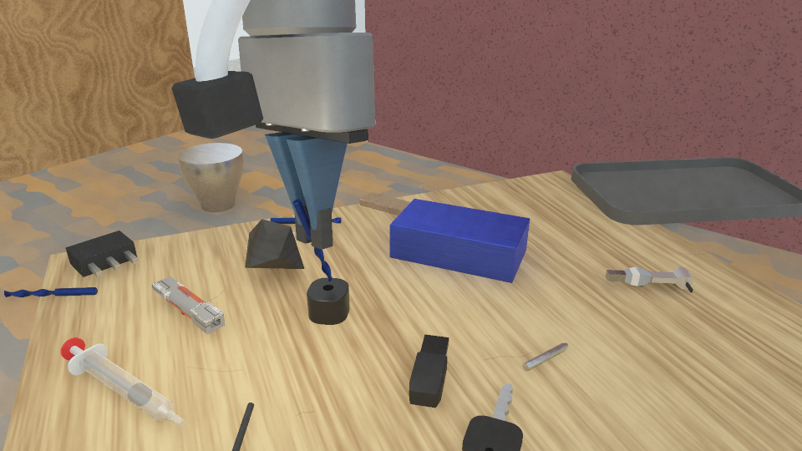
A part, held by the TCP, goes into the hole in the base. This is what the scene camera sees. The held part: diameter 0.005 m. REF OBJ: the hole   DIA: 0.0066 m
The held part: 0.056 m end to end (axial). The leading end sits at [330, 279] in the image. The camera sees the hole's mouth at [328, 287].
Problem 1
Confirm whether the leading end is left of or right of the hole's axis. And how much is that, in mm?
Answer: Right, 2 mm

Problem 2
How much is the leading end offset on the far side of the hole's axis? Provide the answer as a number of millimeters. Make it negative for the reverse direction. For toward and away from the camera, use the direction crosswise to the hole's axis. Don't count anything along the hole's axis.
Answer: +1

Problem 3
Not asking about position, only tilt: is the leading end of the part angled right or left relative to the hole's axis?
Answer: Right
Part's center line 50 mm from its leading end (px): [300, 210]
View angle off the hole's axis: 57 degrees
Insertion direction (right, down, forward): [-0.01, 0.89, 0.45]
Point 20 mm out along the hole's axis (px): [326, 259]
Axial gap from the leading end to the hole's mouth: 5 mm
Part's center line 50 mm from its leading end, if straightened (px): [326, 203]
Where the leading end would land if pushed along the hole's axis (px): [330, 286]
